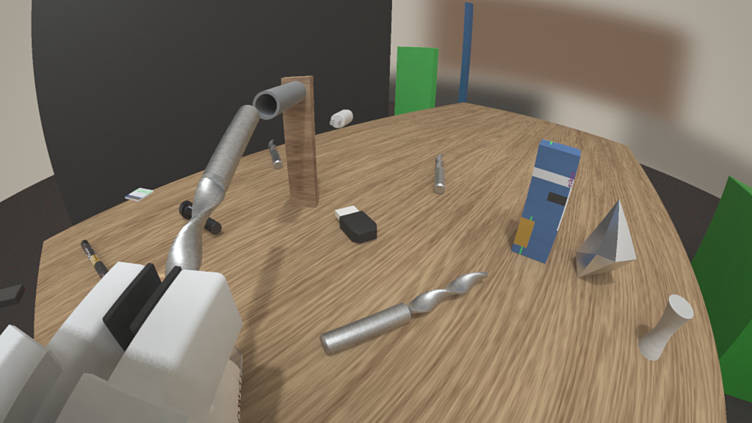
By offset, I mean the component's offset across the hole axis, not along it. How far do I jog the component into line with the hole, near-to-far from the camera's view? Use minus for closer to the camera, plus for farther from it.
+5.0 mm

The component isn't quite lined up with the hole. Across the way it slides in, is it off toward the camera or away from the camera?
toward

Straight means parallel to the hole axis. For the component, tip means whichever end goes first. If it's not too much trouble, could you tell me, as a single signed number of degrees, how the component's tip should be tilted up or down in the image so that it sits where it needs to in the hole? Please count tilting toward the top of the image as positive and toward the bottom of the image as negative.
-21°
